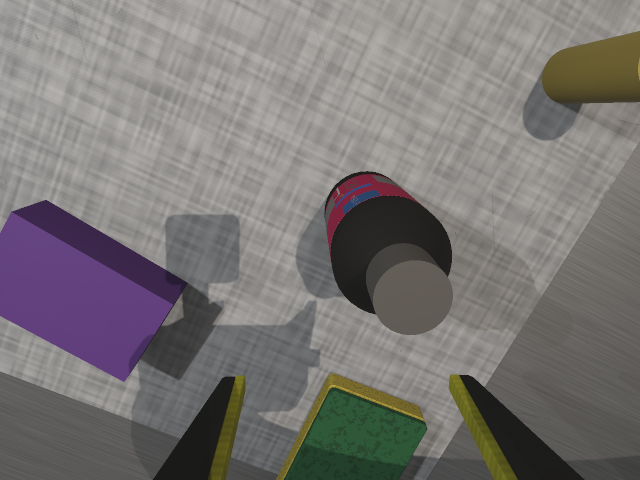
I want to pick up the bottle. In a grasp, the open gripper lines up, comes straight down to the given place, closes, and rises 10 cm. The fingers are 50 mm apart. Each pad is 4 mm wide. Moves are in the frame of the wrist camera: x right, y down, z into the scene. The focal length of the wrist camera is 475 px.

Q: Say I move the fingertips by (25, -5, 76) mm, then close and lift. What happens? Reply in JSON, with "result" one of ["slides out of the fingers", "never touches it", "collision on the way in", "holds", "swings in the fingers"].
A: {"result": "slides out of the fingers"}

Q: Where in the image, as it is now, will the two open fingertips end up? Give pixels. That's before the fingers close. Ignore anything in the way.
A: (336, 314) and (459, 314)

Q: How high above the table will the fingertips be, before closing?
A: 119 mm
